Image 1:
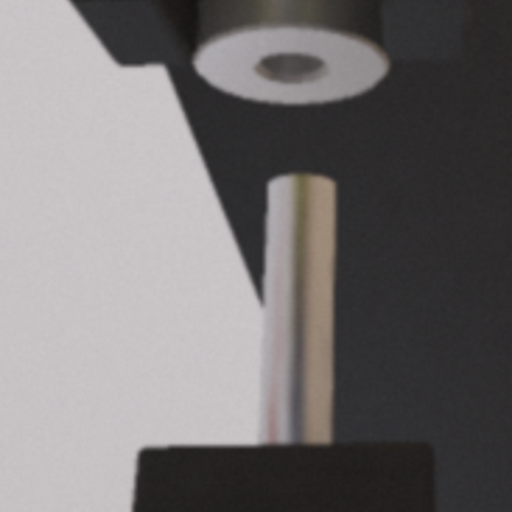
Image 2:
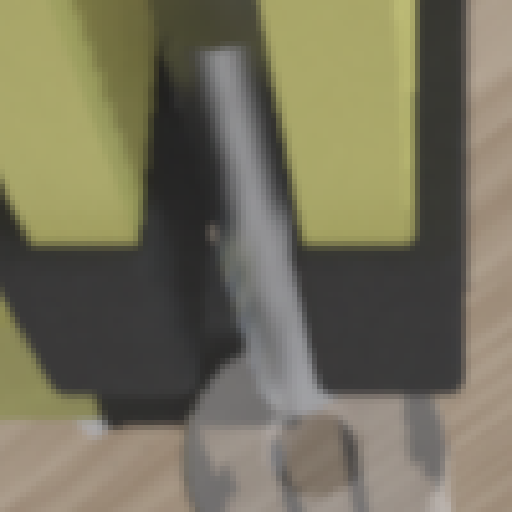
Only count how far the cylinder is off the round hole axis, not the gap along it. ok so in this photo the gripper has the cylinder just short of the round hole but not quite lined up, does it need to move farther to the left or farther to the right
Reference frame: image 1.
farther to the left

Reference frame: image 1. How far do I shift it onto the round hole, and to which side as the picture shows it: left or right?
1.5 mm to the left
